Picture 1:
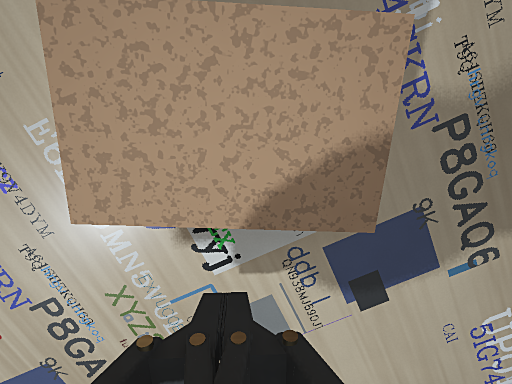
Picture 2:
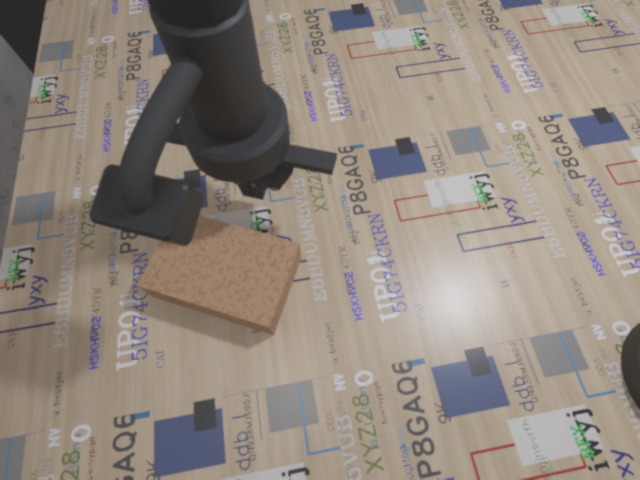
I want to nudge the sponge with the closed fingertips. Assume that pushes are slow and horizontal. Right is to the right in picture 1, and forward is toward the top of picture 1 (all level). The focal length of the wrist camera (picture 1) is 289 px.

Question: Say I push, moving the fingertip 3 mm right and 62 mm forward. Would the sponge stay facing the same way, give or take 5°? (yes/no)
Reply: yes

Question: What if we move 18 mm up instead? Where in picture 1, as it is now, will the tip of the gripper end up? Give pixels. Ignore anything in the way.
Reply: (221, 344)

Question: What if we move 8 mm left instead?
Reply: (203, 306)
